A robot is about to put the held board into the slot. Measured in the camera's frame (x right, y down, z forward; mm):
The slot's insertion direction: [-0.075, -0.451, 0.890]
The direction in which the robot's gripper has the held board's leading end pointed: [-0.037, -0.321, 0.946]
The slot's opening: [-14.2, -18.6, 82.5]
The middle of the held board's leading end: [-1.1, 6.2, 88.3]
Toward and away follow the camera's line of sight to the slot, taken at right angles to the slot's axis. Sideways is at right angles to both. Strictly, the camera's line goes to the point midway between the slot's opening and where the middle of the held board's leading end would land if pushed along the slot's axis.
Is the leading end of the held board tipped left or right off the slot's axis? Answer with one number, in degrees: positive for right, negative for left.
2.5

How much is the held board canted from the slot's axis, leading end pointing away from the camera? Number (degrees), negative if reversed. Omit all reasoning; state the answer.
8.0

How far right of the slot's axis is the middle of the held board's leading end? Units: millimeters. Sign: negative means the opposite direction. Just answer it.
13.9

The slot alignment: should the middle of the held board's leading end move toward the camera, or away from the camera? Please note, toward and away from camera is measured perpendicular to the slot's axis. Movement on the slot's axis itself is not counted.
Toward
